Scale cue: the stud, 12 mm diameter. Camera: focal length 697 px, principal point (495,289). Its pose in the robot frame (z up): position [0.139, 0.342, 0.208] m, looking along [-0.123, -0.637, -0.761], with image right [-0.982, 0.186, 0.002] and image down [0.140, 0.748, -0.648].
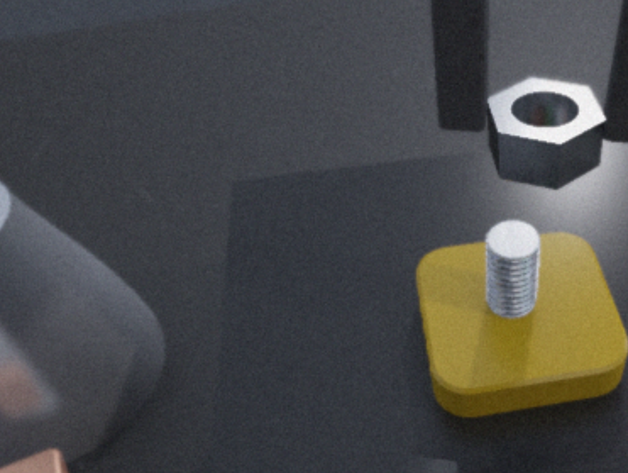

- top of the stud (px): (513,238)
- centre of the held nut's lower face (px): (543,156)
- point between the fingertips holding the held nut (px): (544,123)
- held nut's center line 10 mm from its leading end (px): (545,109)
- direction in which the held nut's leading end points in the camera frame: [0.01, 0.69, 0.72]
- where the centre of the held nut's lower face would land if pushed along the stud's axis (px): (537,239)

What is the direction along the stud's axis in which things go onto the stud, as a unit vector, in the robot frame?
[0.00, 0.00, -1.00]

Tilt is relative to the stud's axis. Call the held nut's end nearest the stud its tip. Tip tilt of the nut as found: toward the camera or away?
As found, the tip is tilted 3° toward the camera.

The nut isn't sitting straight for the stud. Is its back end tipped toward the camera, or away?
Away

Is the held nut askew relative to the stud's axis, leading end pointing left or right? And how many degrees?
right, 1°

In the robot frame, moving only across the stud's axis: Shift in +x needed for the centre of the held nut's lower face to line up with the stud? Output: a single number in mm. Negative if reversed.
5.0

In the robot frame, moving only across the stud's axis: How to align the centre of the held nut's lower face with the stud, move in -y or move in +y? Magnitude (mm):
-y, 1.3 mm
